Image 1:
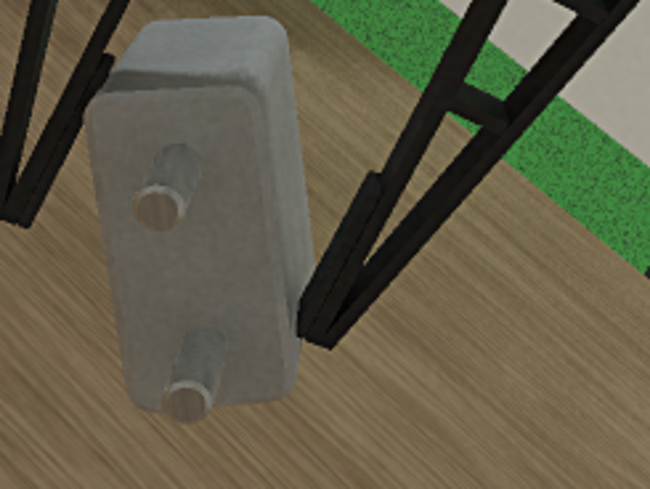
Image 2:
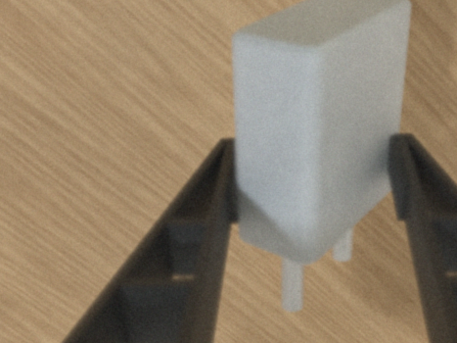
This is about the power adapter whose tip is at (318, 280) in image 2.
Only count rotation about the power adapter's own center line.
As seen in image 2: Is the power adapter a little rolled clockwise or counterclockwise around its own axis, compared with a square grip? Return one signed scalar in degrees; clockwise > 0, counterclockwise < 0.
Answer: +31
